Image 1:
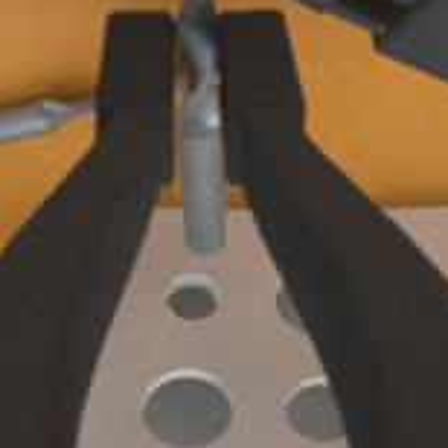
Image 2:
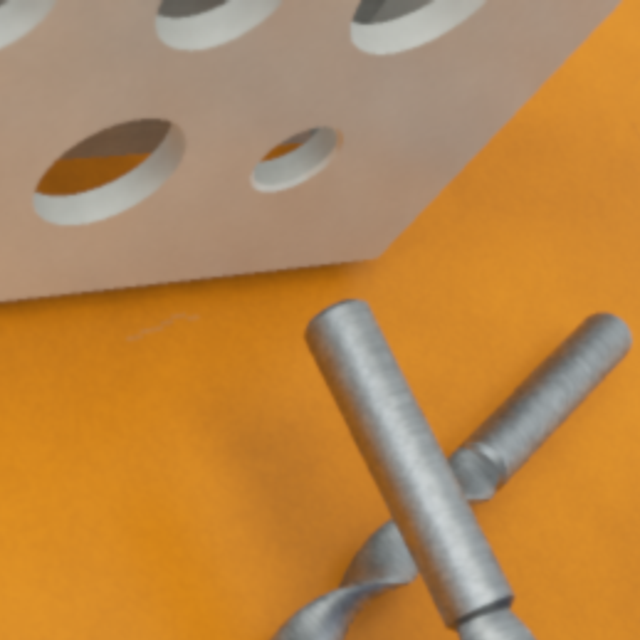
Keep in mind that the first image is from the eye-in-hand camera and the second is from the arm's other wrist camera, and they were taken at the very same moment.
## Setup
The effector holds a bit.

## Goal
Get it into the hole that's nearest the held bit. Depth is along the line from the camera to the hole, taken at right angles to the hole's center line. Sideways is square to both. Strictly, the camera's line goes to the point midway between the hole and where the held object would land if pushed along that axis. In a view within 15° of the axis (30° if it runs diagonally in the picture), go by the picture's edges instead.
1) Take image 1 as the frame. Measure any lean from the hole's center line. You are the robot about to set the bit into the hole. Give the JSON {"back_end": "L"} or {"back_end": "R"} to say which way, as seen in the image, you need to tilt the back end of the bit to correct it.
{"back_end": "R"}

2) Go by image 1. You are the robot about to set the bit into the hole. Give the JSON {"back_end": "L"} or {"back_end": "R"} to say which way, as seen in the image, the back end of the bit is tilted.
{"back_end": "L"}

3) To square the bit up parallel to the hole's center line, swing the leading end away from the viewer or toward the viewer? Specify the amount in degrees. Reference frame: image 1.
0.1° toward

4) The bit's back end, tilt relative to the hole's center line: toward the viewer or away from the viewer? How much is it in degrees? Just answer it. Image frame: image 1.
0.1° toward

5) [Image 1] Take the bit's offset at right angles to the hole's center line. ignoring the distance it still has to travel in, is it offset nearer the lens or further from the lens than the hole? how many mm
further from the lens, 2.3 mm

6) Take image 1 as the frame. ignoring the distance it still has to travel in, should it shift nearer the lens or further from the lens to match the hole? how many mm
nearer the lens, 2.3 mm
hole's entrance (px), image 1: [192, 297]
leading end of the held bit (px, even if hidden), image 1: [205, 241]
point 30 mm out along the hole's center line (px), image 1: [193, 208]
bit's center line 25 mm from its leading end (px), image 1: [201, 155]
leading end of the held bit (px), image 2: [332, 315]
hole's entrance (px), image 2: [297, 159]
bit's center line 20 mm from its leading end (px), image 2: [420, 490]
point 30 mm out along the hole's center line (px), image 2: [416, 418]
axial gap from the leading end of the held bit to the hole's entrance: 16.5 mm
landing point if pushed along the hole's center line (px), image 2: [268, 176]
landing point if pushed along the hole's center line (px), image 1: [204, 287]
